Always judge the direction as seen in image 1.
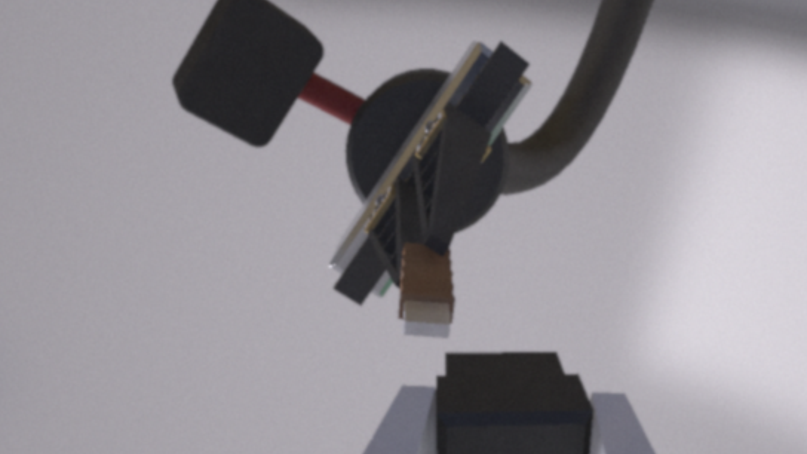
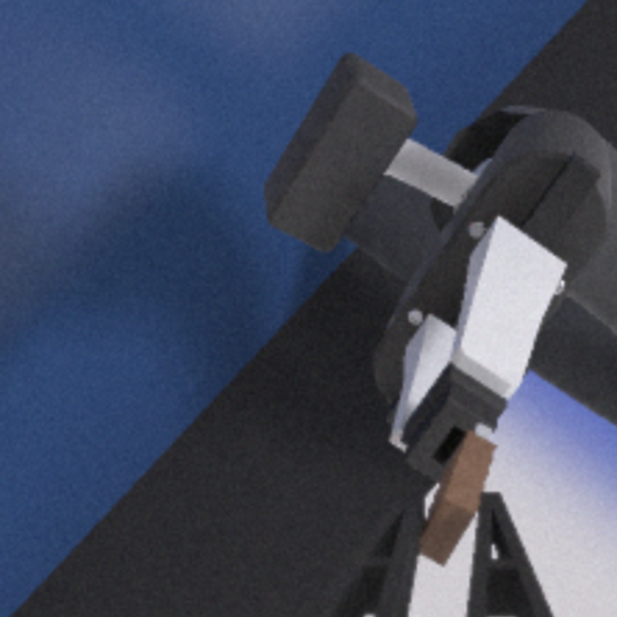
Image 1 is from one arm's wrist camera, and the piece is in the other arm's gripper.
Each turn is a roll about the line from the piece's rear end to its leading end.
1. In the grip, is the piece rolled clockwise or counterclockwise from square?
counterclockwise
